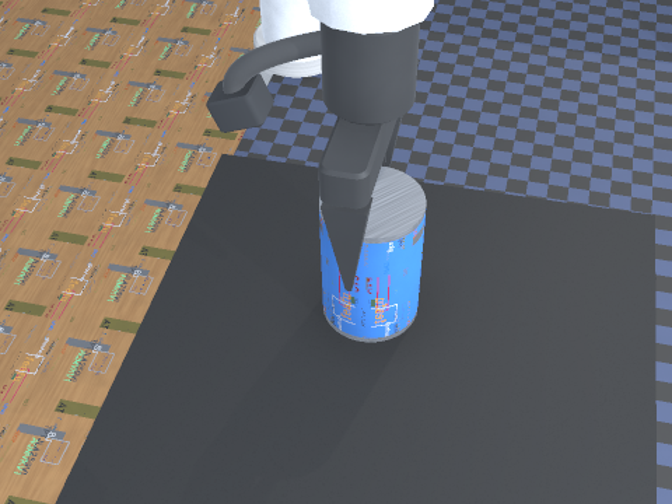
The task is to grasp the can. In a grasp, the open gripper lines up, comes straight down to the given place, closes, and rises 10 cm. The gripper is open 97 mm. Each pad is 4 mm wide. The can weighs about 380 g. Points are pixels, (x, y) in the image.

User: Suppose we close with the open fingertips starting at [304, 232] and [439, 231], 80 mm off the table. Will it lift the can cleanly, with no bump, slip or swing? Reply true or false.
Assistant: true
